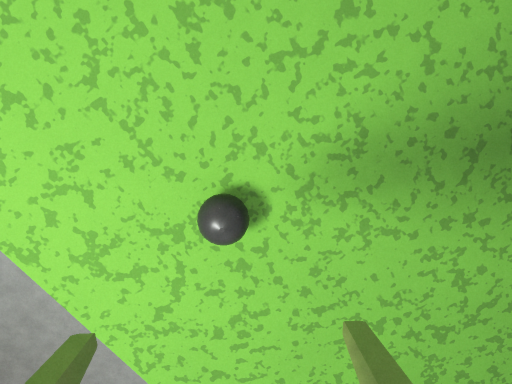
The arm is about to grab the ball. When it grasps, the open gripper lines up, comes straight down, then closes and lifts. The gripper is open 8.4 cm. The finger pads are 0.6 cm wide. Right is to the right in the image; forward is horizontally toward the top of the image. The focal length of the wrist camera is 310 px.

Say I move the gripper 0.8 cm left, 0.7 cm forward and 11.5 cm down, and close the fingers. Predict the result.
It slips out as the fingers close.
